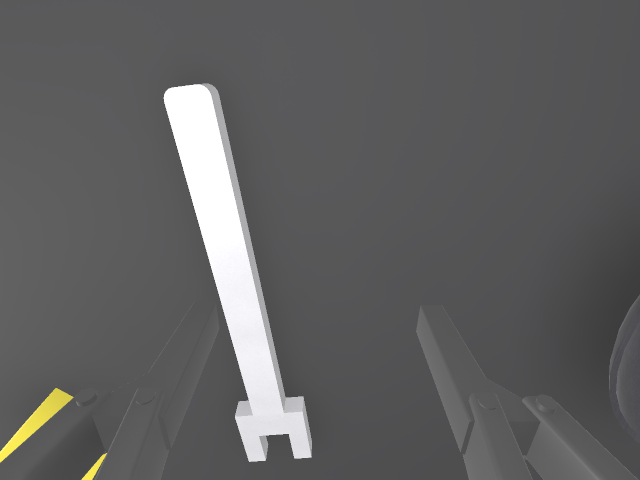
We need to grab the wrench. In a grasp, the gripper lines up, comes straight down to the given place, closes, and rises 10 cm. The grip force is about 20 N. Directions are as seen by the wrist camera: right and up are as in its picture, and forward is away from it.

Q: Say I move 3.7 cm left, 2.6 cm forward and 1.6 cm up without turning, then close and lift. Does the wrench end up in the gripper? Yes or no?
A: Yes

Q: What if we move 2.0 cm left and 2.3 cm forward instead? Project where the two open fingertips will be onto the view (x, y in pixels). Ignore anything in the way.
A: (188, 304) and (359, 307)

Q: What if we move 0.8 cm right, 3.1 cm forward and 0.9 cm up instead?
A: (253, 282) and (416, 284)

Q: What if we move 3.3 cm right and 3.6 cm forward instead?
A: (307, 299) and (465, 302)
